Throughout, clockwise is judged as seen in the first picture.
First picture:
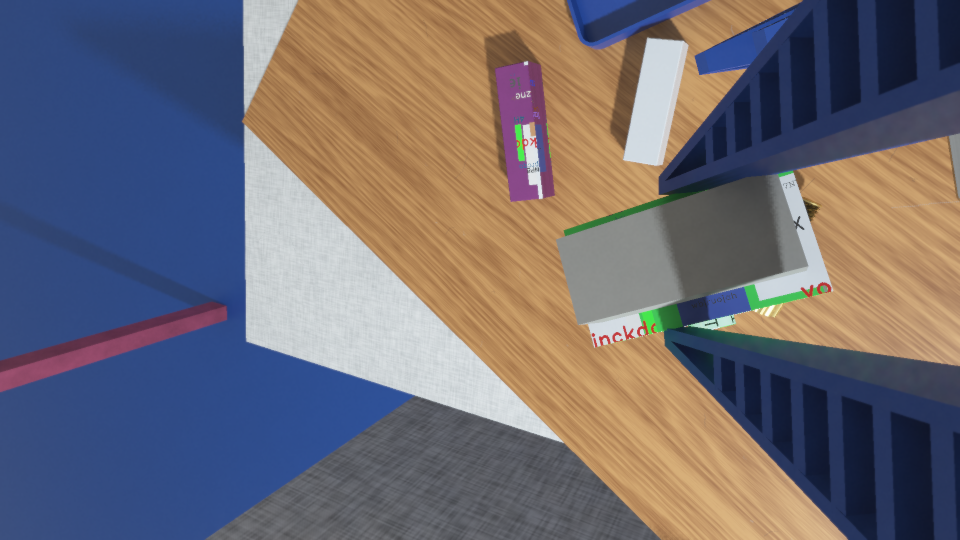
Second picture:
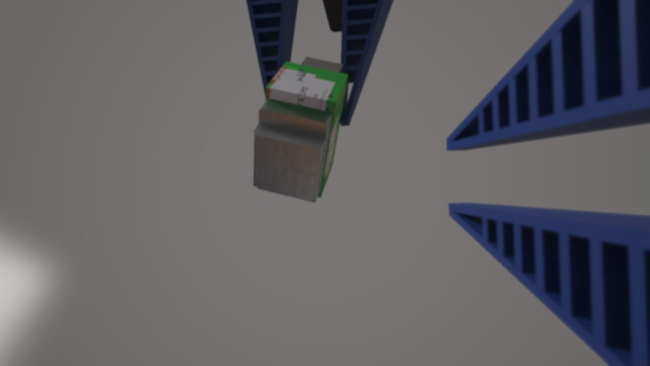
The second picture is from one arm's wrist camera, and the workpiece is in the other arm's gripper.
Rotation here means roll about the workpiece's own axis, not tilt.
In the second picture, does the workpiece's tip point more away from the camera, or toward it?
Toward
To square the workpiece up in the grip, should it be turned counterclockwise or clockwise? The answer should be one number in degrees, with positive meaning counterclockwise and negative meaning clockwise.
-14.3
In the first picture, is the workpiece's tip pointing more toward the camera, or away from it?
Away
